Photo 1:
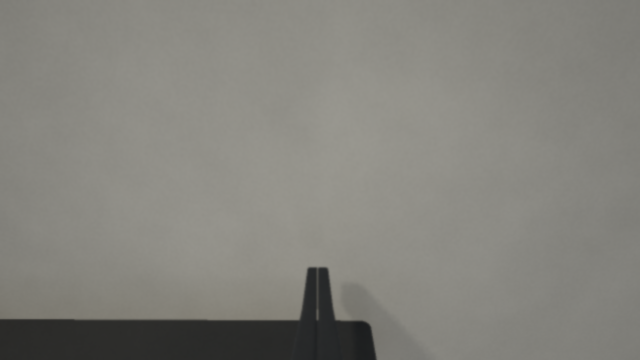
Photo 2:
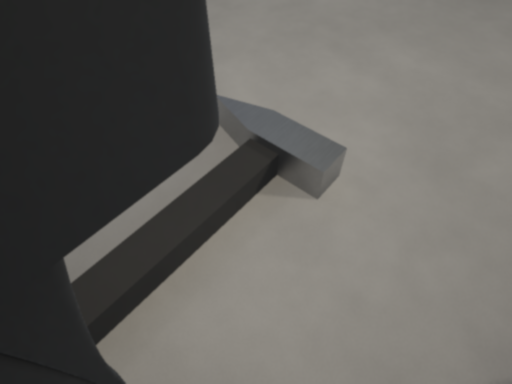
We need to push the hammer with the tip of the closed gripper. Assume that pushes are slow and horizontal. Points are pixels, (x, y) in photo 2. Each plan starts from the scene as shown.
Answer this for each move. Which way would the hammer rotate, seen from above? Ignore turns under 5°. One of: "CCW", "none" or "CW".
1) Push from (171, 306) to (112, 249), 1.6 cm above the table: CW
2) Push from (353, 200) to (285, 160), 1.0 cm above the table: none
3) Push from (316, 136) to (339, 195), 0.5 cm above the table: CW
